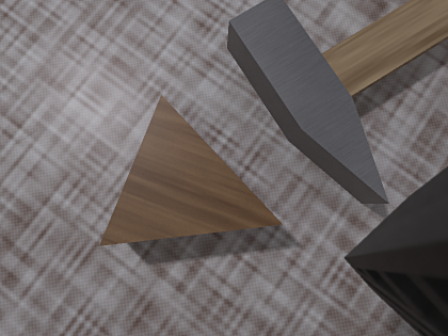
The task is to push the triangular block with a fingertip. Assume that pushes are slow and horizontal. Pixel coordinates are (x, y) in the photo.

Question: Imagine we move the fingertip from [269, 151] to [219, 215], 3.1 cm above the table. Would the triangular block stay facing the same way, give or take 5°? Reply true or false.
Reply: false

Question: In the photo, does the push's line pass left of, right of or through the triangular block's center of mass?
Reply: Right of it

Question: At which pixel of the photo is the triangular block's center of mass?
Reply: [184, 188]
